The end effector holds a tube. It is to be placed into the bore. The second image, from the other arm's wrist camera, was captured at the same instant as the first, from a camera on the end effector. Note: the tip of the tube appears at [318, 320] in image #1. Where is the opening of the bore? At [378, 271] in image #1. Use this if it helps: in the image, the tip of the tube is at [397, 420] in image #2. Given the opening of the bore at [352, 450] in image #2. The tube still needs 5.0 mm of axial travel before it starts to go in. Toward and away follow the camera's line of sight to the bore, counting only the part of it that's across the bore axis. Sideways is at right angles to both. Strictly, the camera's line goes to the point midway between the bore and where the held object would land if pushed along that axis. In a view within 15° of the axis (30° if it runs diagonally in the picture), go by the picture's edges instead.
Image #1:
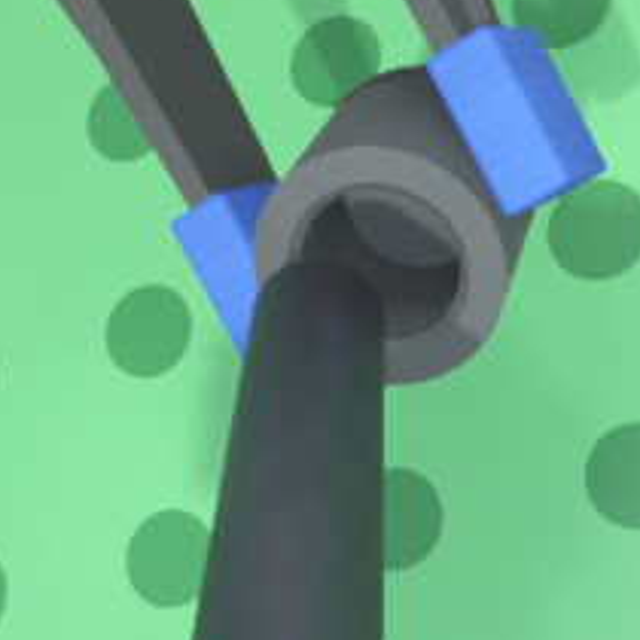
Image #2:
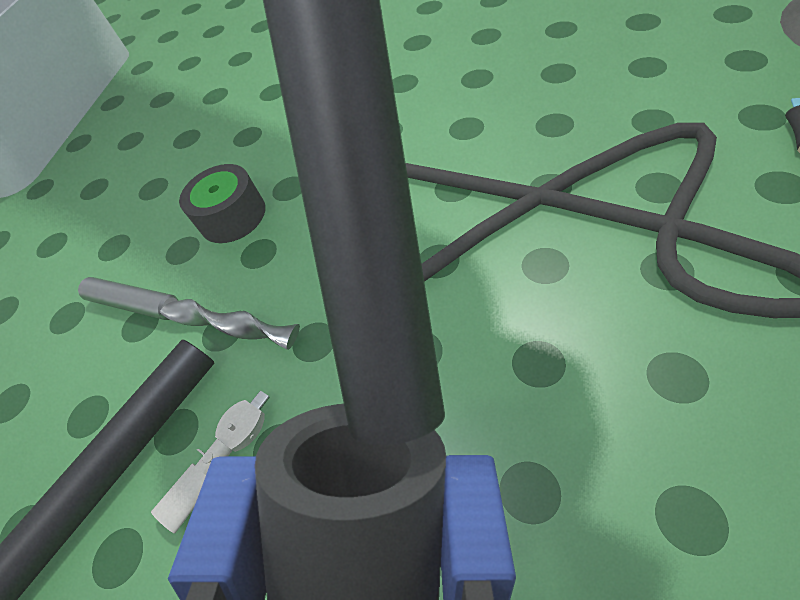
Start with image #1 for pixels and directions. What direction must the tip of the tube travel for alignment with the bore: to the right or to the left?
Right

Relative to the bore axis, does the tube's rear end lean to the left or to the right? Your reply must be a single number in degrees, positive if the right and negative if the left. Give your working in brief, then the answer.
Tip at [318, 320]
30 mm back along its center line: [303, 474]
If it were straight, that would be at [230, 472]
The difference has a component of 64.6 px to the right
At about 11.7 px/mm, that's 64.6 / 11.7 = 5.5 mm
Its rear end leans asin(5.5 / 30) = 11° that way, so its tip points to the left
=> 11

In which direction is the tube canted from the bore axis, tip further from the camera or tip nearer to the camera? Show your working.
Tip at [318, 320]
30 mm back along its center line: [303, 474]
If it were straight, that would be at [230, 472]
The difference has a component of 28.6 px nearer to the camera
At about 9.42 px/mm, that's 28.6 / 9.42 = 3.0 mm
Its rear end leans asin(3.0 / 30) = 6° that way, so its tip points further from the camera
=> Further

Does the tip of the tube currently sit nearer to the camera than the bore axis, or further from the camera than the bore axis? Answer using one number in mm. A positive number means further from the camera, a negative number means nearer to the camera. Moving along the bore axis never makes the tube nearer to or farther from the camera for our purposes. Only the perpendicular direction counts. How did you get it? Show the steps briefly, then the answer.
Image #1: tip at [318, 320], bore at [378, 271]
Image #2: tip at [397, 420], bore at [352, 450]
Let g be the gap along the axis, d the offset away from image #1's camera, and s the offset to the right in image #1
s ≈ -2.9 mm
In image #1 it looks 7.3 mm out along the axis: 0.46 g + 0.89 d + 0.02 s = 7.3
In image #2 it looks 3.8 mm out along the axis: 0.82 g + 0.22 d + 0.53 s = 3.8
Solving: g = 5.0 mm, d = 5.7 mm
=> 5.7
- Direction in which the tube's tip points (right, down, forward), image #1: [-0.02, -0.50, 0.86]
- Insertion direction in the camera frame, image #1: [0.19, -0.50, 0.85]
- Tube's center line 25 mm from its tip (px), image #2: [365, 245]
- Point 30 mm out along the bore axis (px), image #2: [348, 246]
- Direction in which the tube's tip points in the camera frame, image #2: [0.16, 0.97, 0.19]
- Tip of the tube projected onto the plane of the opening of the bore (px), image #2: [396, 450]
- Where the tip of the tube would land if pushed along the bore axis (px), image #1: [330, 299]

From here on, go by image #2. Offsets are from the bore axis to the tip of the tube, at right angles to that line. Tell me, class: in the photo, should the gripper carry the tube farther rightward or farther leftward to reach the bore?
It should carry it farther leftward.

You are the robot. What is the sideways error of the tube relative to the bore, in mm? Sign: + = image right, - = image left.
+6.4 mm
